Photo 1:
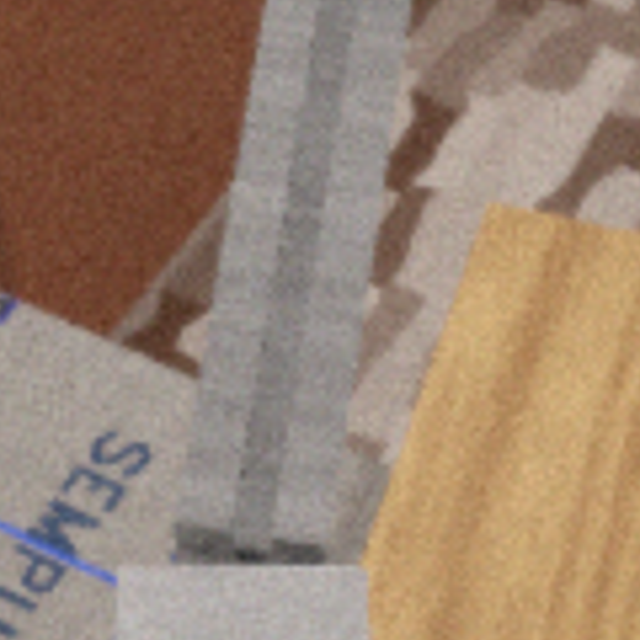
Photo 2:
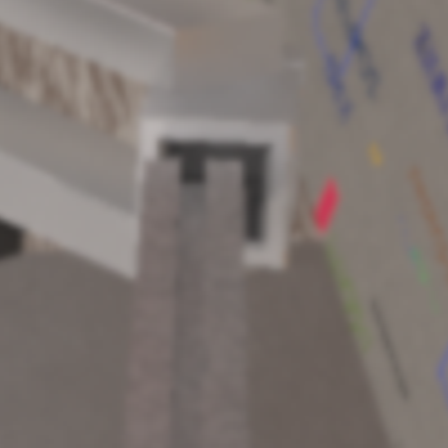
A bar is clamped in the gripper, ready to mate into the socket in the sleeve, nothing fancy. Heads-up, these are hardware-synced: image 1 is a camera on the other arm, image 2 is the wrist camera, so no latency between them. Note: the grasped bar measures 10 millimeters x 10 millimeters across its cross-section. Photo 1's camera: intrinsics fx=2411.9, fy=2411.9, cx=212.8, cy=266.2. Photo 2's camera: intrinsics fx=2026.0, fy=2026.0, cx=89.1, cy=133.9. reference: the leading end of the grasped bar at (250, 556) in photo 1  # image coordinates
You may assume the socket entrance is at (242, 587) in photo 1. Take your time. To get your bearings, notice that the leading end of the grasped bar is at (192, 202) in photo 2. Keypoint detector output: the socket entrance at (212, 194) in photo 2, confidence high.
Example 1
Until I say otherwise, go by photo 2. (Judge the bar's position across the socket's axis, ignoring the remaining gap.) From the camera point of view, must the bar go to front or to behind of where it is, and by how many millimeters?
To front, 0.8 mm
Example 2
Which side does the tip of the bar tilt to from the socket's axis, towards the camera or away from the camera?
Towards
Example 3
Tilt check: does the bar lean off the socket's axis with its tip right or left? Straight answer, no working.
Left
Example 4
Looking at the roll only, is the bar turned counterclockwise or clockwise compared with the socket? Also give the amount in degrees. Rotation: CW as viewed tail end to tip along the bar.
0°
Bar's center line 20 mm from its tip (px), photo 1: (295, 279)
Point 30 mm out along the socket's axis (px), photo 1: (246, 163)
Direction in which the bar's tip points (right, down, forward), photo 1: [-0.16, 0.91, -0.39]
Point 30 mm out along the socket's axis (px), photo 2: (184, 310)
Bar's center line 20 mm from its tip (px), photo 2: (189, 306)
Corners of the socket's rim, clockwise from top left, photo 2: (164, 143), (265, 149), (261, 244), (161, 237)
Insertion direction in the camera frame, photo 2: [0.14, -0.32, 0.94]
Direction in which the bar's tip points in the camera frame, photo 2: [0.06, -0.46, 0.89]
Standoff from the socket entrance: 1.7 mm
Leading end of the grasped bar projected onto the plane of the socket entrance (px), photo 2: (193, 196)
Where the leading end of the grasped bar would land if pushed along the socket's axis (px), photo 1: (249, 582)
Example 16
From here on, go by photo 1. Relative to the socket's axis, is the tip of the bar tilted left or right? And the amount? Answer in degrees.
Left, 9°
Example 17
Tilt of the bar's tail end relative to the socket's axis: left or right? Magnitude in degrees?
Right, 9°
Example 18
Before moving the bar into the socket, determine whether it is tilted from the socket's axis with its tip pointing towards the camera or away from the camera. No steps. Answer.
Towards
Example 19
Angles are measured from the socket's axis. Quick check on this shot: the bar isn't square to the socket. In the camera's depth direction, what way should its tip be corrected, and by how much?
Away from the camera, 5°
